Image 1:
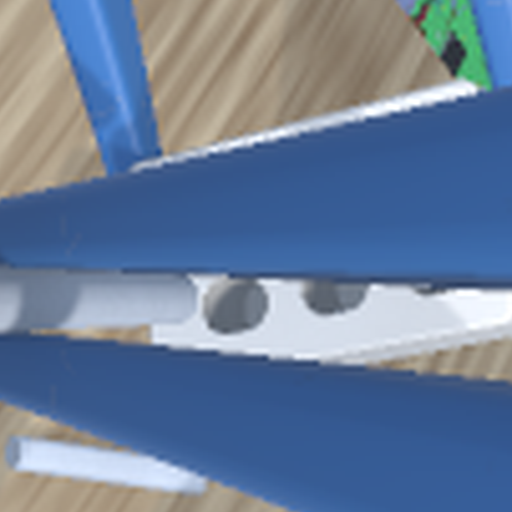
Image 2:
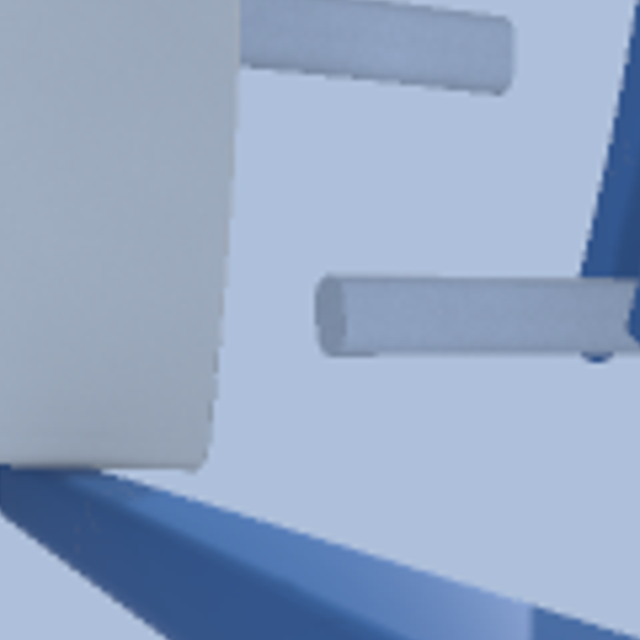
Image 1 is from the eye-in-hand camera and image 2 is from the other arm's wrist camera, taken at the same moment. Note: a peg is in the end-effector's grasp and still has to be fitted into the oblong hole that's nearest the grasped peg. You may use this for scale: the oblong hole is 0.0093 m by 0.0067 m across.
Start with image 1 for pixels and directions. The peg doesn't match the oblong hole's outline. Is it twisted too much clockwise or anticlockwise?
clockwise

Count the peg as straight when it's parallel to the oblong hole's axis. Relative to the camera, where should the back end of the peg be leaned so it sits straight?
Away from the camera
